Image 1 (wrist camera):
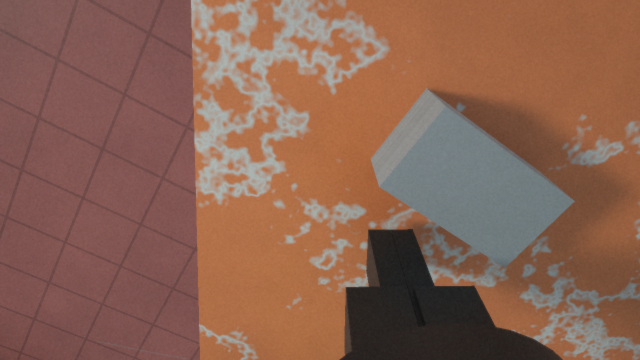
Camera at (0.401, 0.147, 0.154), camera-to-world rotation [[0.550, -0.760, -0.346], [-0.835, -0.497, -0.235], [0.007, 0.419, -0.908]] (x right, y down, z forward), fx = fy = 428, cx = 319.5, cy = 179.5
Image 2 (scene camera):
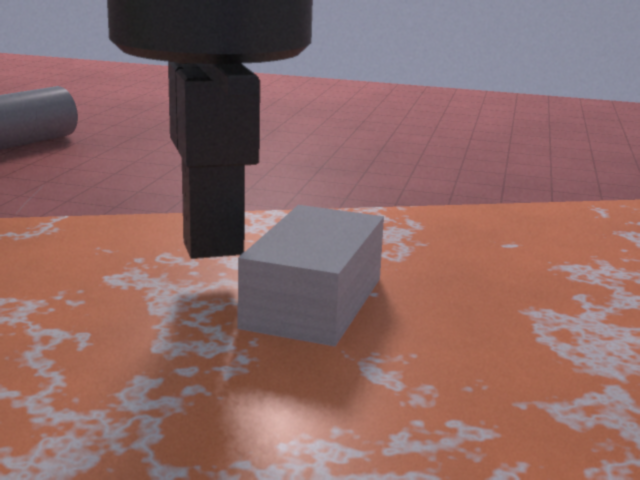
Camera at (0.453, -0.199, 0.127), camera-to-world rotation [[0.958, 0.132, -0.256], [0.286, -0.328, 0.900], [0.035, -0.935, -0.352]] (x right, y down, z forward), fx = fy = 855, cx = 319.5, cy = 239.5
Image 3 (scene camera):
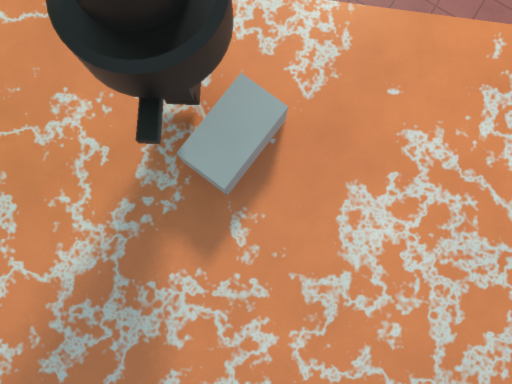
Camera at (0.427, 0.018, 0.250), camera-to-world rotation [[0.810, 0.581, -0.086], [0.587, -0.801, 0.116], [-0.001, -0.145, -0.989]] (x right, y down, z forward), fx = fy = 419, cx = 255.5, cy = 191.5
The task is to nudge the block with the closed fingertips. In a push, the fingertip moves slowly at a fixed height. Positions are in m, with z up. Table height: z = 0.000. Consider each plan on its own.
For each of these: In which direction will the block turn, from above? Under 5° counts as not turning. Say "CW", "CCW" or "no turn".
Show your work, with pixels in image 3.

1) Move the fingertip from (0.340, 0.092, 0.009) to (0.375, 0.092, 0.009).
Center of mass: (233, 135)
Path: (211, 68) to (257, 102)
Looking along the push, its line passes 0.026 m left of the center of mass.
Pushing on the left turns it clockwise.
Answer: CW

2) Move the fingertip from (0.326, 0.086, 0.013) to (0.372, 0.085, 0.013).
Center of mass: (233, 135)
Path: (186, 61) to (247, 105)
Looking along the push, its line passes 0.020 m left of the center of mass.
Pushing on the left turns it clockwise.
Answer: CW
